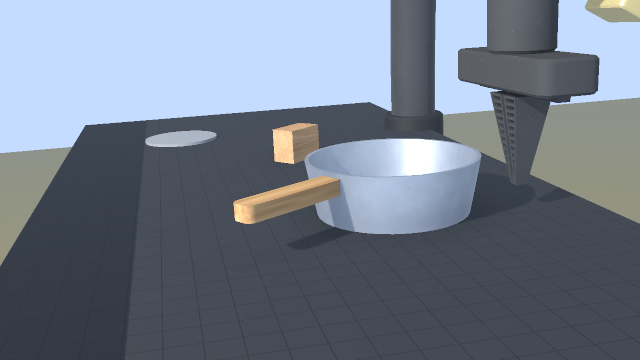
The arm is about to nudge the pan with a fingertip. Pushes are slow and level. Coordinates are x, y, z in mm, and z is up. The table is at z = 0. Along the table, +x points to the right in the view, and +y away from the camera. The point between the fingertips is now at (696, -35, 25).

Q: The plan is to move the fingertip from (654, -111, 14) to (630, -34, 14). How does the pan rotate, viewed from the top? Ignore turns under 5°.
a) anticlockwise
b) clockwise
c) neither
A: a
